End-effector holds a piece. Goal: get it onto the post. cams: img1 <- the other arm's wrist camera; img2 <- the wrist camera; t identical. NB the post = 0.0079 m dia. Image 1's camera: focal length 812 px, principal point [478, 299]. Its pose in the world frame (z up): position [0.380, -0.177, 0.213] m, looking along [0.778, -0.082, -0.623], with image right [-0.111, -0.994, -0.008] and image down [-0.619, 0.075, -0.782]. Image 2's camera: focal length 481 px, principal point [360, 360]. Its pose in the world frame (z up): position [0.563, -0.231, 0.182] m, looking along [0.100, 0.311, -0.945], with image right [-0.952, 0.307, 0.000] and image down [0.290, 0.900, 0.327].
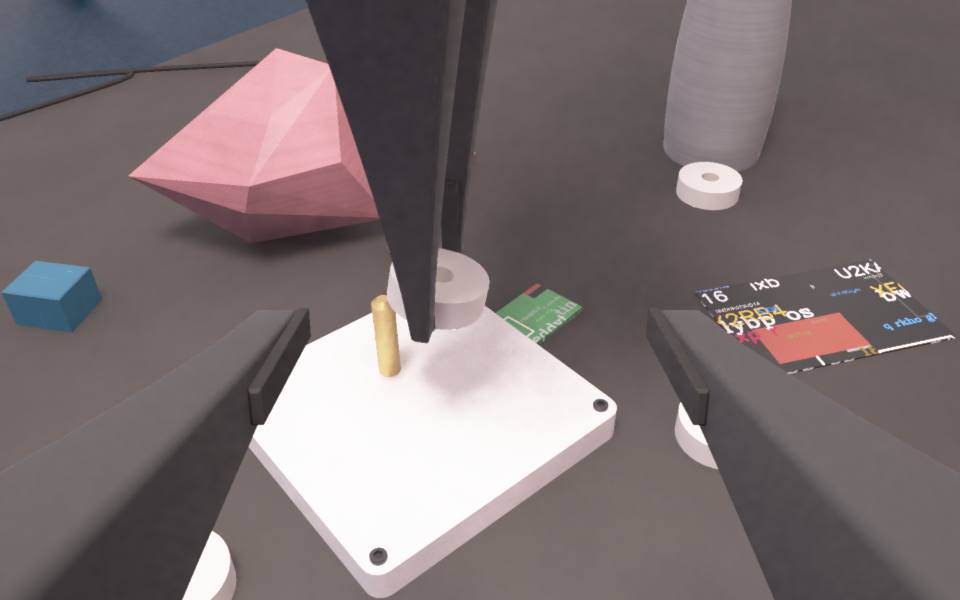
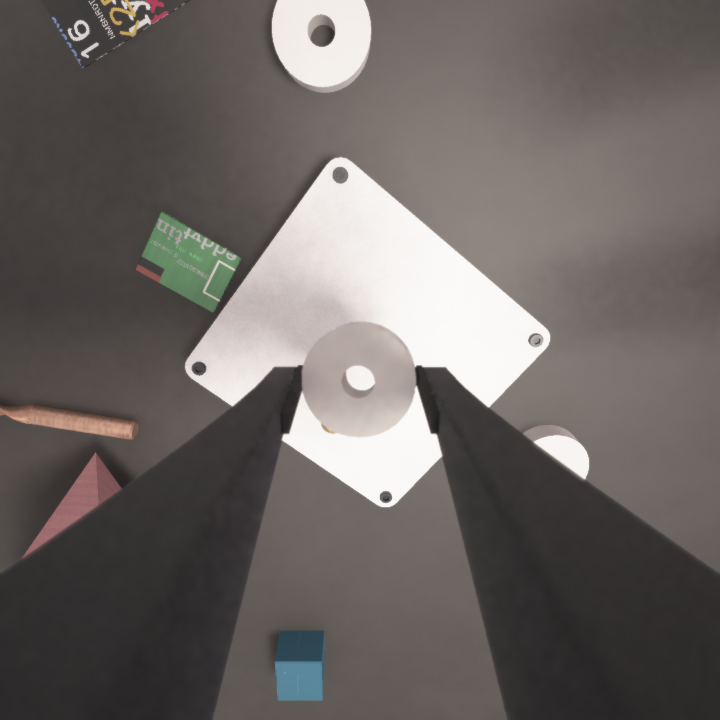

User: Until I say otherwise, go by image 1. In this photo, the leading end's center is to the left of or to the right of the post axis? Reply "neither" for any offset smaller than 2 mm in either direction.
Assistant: Right

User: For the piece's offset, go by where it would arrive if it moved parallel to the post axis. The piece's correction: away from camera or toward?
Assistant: Away from the camera.

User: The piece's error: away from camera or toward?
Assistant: Toward the camera.

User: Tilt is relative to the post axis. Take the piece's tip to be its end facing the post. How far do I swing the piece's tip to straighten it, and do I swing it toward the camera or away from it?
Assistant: 2.8°, away from the camera

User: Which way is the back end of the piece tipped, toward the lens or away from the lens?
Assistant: Away from the lens
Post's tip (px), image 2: [332, 425]
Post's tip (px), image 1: [382, 298]
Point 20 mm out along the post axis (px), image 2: [328, 458]
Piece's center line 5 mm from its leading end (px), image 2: [359, 378]
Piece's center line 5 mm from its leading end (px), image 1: [437, 287]
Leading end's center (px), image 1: [435, 300]
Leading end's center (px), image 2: [361, 375]
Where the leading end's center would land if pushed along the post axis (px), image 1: [436, 324]
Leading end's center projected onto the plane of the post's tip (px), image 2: [361, 363]
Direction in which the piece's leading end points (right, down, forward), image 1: [-0.18, 0.81, 0.56]

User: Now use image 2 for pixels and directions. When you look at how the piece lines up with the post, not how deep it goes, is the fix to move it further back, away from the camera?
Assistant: Yes

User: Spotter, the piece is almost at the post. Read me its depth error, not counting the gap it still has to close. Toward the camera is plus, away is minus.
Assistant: +21.3 mm
